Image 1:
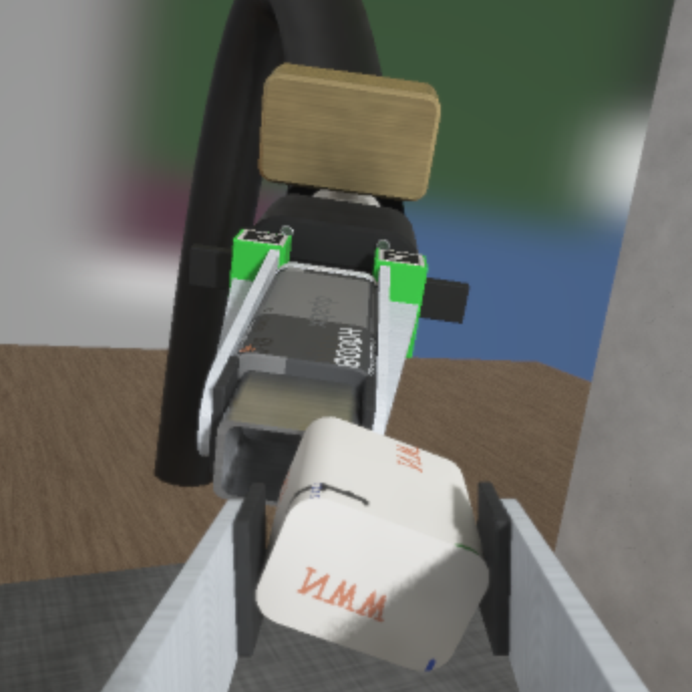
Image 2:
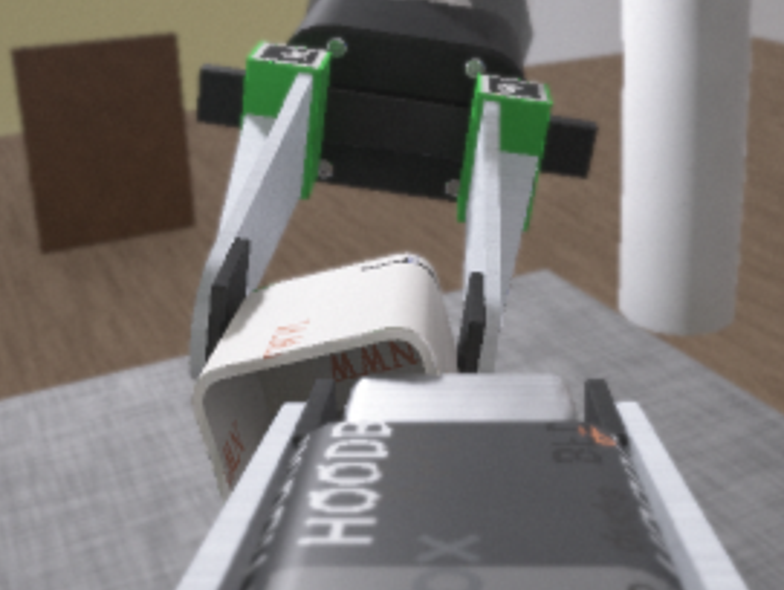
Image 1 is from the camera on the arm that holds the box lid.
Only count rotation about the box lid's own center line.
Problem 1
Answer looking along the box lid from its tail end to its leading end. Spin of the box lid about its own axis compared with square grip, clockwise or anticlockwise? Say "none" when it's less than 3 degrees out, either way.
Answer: clockwise
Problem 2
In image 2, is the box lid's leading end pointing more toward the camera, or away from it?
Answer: toward
